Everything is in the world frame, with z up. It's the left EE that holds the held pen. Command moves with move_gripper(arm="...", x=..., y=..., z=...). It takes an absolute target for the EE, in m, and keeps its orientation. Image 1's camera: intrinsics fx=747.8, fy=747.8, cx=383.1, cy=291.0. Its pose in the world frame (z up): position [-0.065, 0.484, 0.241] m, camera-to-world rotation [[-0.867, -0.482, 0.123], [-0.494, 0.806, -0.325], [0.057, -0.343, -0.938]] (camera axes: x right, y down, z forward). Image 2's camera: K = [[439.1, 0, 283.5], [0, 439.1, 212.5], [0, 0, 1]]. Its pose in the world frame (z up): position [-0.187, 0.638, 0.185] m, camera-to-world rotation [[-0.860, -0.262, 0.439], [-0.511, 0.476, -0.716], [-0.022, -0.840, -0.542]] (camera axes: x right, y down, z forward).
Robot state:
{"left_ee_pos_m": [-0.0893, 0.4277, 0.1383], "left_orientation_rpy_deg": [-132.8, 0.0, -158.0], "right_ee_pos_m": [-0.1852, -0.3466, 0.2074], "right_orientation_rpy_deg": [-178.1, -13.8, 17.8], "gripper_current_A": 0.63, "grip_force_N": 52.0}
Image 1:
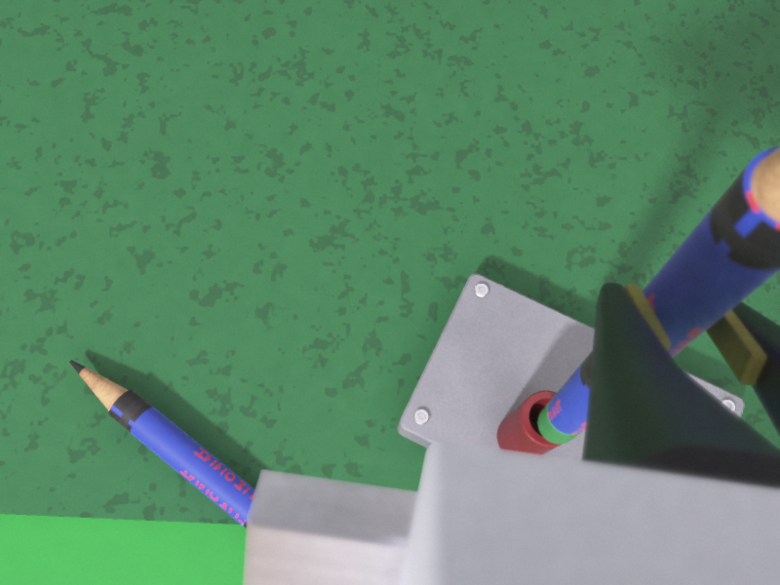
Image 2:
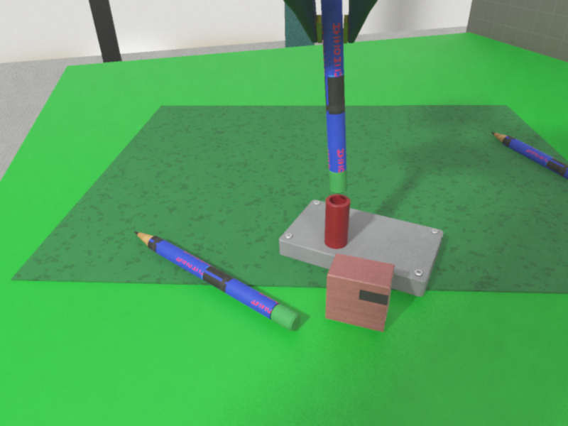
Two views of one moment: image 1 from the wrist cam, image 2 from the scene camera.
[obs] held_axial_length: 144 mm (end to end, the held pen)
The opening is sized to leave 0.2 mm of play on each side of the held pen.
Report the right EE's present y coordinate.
-0.3466 m

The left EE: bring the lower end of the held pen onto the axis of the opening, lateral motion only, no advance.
move_gripper(arm="left", x=-0.0880, y=0.4246, z=0.1383)
